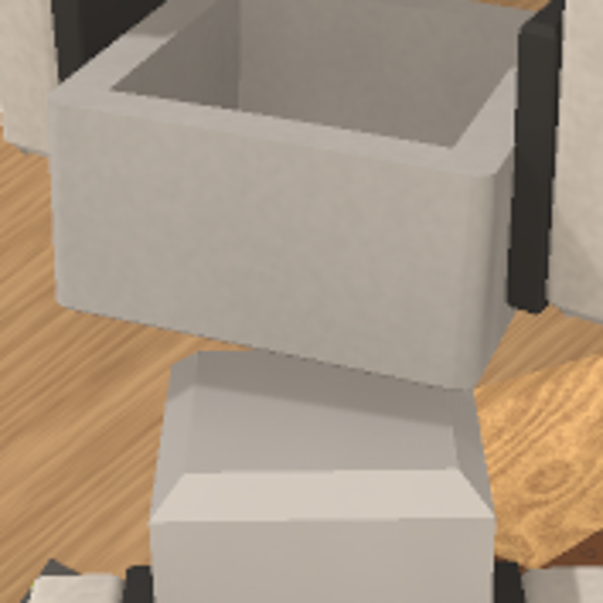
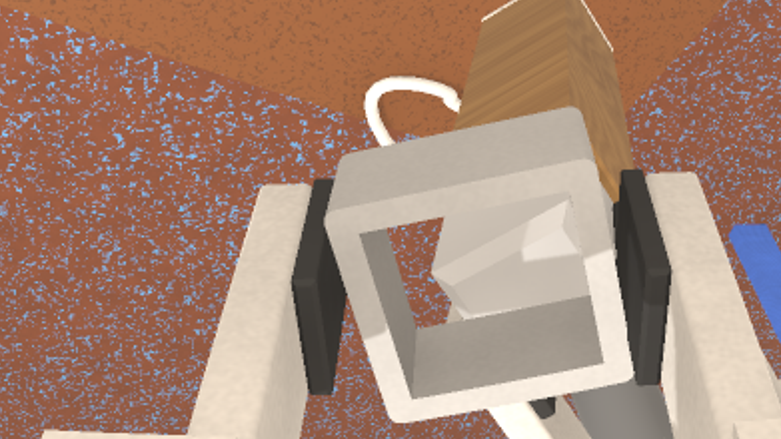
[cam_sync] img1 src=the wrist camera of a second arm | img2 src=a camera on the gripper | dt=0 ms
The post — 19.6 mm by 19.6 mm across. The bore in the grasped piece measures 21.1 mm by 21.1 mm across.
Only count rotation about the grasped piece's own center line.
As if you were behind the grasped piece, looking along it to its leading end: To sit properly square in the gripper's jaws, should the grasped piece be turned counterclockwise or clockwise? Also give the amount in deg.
11 degrees clockwise

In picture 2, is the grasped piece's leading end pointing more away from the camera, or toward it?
Away

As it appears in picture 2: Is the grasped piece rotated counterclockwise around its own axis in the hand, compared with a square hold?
Yes
